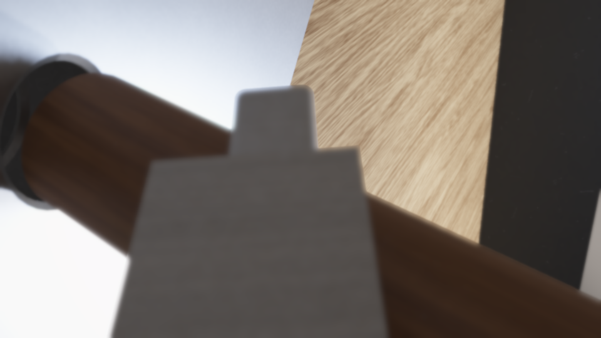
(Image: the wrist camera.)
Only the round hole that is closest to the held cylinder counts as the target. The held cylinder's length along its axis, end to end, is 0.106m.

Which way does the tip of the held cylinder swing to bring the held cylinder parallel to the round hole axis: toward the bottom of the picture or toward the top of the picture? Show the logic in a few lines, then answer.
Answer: Tip at (88, 142)
50 mm back along its center line: (300, 263)
If it were straight, that would be at (350, 199)
The difference has a component of 70.5 px toward the bottom of the picture
At about 7.02 px/mm, that's 70.5 / 7.02 = 10.0 mm
Its back end leans asin(10.0 / 50) = 12° that way, so its tip points toward the top of the picture
Answer: Down
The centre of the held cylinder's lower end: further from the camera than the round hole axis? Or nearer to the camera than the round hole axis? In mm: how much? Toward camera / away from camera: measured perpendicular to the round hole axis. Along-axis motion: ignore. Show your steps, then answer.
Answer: Tip at (88, 142), round hole at (63, 133)
Gap along the axis ≈ 5.4 mm
Pushed straight in, it lands at (65, 136)
Its miss has a component of 3.5 px further from the camera
Scale that way ≈ 3.98 px/mm
Offset = 3.5 / 3.98 = 0.9 mm
Answer: 0.9 mm further
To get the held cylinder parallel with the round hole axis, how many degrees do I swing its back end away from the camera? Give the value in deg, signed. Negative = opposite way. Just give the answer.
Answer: 11
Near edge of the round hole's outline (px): (7, 120)
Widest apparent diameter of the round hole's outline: 144 px
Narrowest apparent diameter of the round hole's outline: 103 px
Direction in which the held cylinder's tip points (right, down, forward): [-0.75, -0.35, 0.56]
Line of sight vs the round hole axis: 47 degrees
